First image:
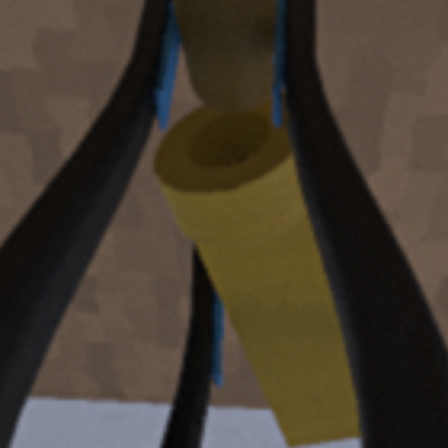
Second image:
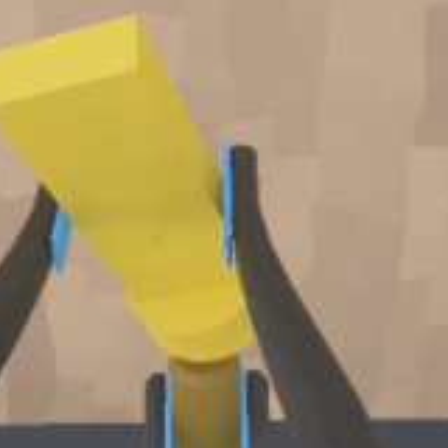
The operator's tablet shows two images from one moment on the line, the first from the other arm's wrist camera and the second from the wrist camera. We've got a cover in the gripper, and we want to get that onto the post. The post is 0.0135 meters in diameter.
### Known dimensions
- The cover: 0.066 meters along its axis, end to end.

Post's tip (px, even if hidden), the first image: [236, 78]
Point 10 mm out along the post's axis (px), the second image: [201, 314]
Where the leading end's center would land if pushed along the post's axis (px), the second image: [215, 361]
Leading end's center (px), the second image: [212, 295]

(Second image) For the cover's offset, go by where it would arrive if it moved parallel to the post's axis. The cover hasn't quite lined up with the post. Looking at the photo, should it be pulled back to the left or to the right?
It should be pulled back to the left.
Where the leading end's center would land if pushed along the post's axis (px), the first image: [221, 87]
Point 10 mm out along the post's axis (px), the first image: [241, 112]
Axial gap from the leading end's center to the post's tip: 15.4 mm

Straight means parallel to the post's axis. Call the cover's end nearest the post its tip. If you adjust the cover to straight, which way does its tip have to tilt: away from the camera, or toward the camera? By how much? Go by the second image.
Toward the camera, 24 degrees

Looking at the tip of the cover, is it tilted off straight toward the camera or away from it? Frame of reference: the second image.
Away
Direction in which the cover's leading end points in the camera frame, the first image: [-0.28, -0.83, -0.49]
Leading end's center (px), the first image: [229, 138]
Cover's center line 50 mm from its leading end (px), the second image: [107, 133]

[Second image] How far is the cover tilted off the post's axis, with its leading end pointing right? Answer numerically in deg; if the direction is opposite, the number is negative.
16

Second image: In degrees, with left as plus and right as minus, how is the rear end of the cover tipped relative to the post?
+16°
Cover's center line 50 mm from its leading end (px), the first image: [320, 358]

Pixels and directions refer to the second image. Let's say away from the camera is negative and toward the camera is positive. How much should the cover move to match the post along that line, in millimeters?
-1.6 mm

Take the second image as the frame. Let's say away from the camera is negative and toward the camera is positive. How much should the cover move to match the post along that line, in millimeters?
-1.6 mm
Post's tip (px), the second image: [203, 356]

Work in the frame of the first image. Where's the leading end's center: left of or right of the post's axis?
Left

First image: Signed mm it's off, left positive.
2.4 mm
